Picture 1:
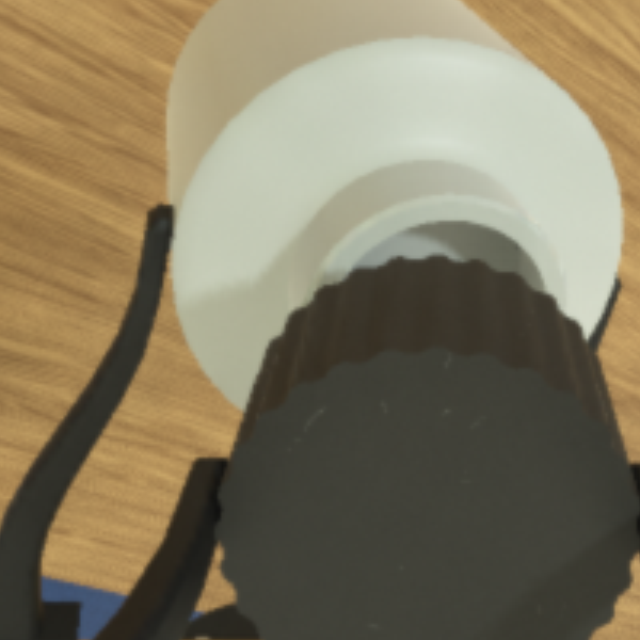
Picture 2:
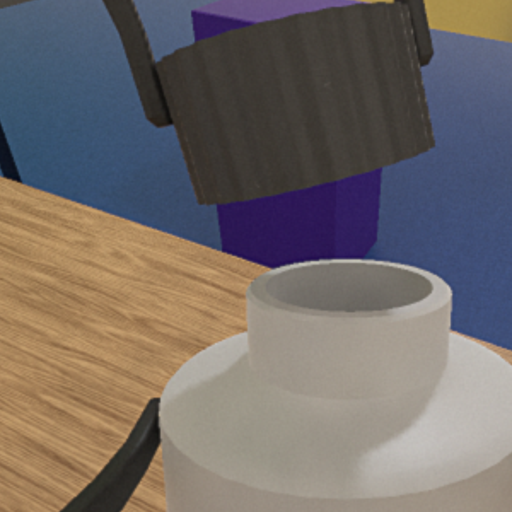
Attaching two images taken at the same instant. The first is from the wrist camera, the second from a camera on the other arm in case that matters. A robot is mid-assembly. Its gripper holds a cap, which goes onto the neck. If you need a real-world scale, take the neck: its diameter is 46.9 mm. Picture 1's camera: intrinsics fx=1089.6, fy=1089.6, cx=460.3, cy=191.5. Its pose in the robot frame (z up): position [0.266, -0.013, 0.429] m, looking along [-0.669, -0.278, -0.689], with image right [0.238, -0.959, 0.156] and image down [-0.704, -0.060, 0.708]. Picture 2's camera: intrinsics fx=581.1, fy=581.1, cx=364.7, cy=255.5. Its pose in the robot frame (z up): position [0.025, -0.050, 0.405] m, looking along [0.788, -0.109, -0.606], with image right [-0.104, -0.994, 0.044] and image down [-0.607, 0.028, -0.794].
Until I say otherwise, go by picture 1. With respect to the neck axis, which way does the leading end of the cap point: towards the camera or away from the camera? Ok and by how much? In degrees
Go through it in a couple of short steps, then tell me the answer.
Leading end at [431, 419]
20 mm back along its center line: [429, 501]
If it were straight, that would be at [466, 505]
The difference has a component of 16.7 px towards the camera
At about 6.1 px/mm, that's 16.7 / 6.1 = 2.7 mm
Its tail end leans asin(2.7 / 20) = 8° that way, so its leading end points away from the camera
So: away, 8°
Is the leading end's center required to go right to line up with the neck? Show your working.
Leading end at [431, 419], neck at [439, 325]
Gap along the axis ≈ 25.8 mm
Pushed straight on, it lands at [395, 332]
Its miss has a component of 42.6 px left
Scale that way ≈ 6.0 px/mm
Offset = 42.6 / 6.0 = 7.1 mm
So: yes
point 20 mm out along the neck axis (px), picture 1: [470, 389]
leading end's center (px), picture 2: [317, 171]
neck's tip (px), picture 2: [349, 283]
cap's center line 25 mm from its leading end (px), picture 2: [287, 52]
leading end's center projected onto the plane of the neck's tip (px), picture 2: [317, 286]
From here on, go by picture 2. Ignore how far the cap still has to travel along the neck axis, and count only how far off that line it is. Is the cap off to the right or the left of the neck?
It's off to the left.
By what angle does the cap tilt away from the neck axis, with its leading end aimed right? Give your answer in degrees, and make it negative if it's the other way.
14
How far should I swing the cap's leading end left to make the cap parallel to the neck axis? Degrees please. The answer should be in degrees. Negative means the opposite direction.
14
